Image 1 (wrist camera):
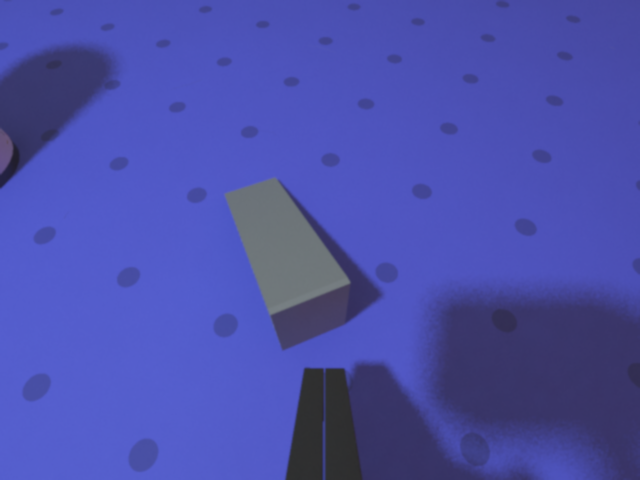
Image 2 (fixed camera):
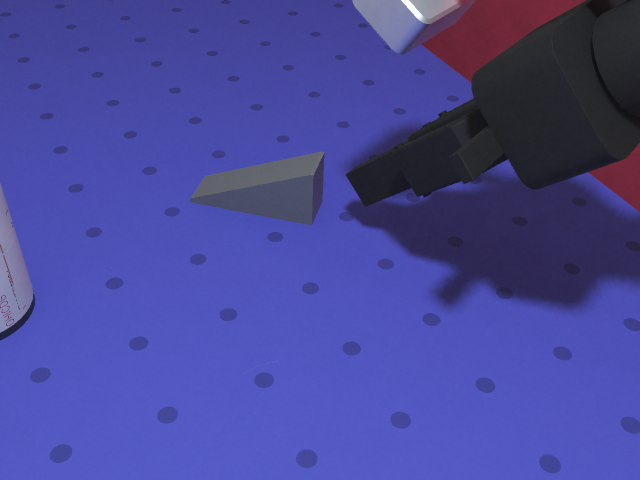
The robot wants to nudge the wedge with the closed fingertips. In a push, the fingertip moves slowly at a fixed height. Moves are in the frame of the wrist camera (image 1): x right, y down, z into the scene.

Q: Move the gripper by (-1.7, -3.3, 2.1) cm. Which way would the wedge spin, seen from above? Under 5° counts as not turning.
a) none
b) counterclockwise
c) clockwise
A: c

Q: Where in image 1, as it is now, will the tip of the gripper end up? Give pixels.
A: (269, 271)

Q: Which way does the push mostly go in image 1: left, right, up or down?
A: up

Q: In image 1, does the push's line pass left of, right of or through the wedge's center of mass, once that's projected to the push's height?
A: Left of it
